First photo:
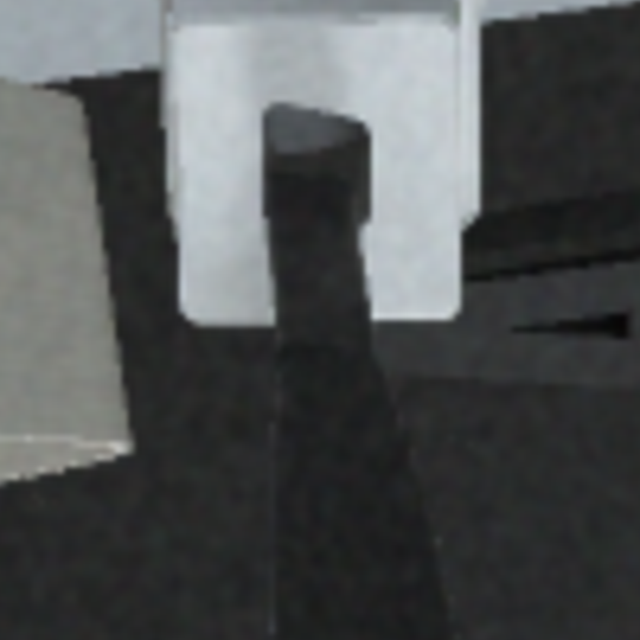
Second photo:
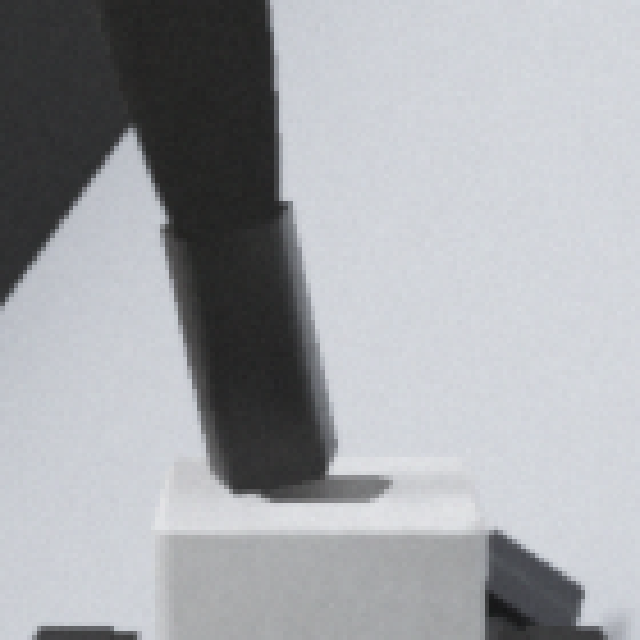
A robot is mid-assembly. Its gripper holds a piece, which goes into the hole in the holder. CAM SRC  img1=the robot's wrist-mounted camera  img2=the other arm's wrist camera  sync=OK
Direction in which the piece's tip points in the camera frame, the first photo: [-0.09, -0.65, 0.75]

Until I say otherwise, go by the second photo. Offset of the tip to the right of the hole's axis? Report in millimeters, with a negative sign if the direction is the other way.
-2
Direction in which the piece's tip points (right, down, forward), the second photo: [0.18, 0.94, 0.29]

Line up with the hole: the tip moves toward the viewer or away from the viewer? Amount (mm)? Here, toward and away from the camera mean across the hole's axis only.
0 mm

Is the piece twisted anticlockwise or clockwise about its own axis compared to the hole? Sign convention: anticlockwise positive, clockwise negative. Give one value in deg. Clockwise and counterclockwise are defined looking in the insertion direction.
4.2
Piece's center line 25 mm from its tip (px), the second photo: (194, 56)
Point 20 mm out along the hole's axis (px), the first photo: (310, 344)
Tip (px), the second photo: (277, 474)
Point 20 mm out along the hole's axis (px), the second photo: (319, 148)

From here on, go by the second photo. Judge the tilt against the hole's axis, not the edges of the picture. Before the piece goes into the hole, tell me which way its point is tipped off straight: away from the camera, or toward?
Away
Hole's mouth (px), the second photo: (319, 489)

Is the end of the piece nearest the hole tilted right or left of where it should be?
right

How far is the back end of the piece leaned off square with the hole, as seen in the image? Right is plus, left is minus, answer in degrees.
-10.4°
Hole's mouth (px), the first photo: (317, 175)
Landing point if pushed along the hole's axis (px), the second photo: (277, 487)
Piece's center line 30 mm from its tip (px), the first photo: (356, 586)
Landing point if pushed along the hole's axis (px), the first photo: (311, 216)
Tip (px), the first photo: (311, 222)

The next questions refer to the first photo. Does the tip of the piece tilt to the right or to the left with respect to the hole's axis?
Left

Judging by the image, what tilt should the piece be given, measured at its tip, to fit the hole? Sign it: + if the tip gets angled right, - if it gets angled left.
5.6°
